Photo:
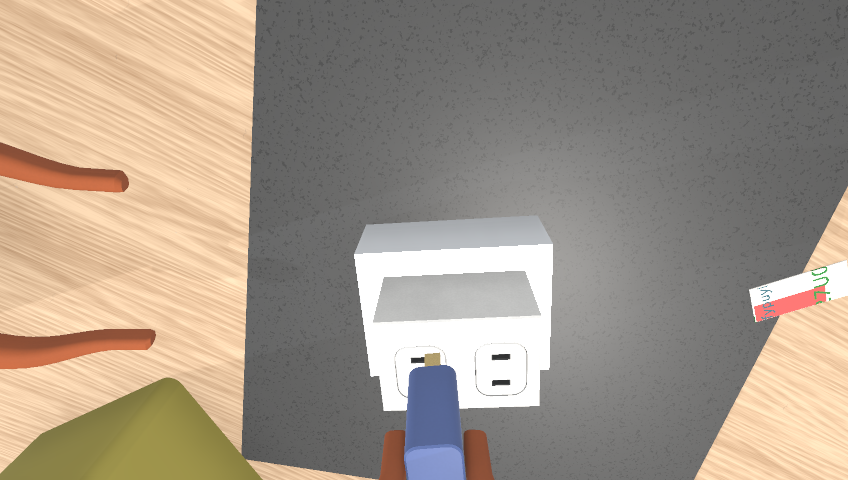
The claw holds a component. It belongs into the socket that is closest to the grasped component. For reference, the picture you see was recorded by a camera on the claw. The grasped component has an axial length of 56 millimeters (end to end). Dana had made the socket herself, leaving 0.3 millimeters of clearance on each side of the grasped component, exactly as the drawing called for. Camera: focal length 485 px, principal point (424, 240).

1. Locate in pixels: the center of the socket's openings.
(421, 373)

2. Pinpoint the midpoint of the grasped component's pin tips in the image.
(433, 367)

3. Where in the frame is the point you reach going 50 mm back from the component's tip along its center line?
(435, 464)

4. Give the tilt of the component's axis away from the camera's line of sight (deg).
36°

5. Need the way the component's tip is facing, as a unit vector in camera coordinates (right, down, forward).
[0.01, -0.36, 0.93]

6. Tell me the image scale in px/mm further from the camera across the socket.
2.0

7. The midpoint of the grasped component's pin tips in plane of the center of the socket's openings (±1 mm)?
yes

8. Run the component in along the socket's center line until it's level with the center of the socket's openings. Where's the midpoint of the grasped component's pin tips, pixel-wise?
(433, 366)

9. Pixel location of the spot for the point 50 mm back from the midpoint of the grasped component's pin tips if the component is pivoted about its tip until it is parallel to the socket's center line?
(431, 467)

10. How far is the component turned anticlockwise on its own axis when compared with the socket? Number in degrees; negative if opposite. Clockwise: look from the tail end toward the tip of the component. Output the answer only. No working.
+2

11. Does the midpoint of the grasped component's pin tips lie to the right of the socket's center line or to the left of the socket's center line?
right

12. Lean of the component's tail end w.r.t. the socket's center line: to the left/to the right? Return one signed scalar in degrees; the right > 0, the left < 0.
+1

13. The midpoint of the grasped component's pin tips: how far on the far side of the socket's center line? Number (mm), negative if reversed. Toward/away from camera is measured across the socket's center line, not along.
-3

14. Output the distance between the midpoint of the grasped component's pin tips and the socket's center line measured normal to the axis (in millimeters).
6 mm
